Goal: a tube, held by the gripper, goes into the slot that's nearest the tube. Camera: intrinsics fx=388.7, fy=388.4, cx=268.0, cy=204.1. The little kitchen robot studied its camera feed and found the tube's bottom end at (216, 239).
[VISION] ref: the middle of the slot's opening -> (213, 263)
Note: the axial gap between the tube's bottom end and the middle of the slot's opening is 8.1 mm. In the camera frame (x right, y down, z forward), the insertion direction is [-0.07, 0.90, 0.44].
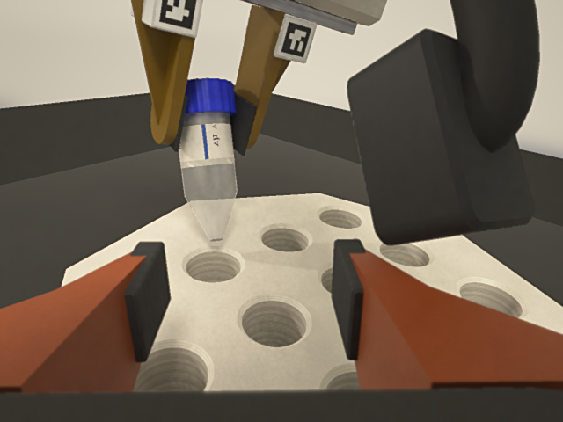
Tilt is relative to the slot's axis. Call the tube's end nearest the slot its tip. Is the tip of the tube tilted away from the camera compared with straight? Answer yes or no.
no

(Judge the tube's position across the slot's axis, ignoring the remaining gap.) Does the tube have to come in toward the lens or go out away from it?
in

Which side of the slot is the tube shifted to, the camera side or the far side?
The far side, 8 mm.

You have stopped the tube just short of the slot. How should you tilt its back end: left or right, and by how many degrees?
Right, 7°

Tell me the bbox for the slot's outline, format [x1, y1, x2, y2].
[186, 248, 241, 279]

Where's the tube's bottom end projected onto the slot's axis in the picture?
(213, 248)

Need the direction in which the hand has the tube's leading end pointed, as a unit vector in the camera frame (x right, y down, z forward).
[0.10, 0.99, 0.10]

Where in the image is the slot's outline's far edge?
(214, 248)

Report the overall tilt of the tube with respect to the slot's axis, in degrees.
22 degrees
